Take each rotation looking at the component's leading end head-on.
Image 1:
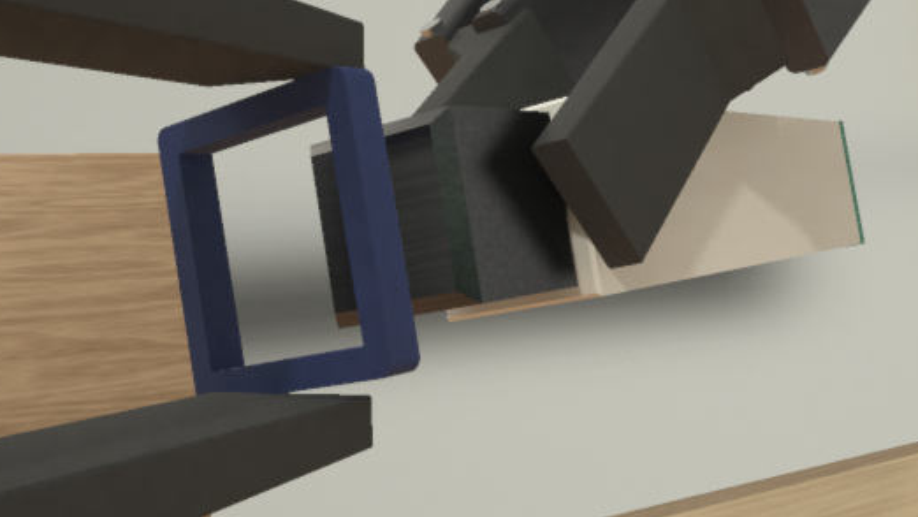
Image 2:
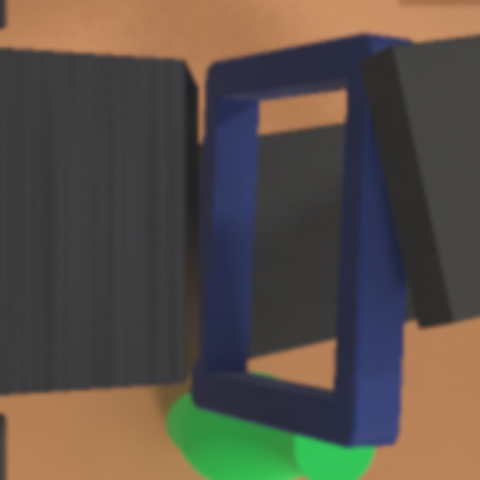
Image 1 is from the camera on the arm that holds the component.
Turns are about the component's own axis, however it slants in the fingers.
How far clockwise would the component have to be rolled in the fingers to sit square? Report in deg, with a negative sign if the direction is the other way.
-8.4
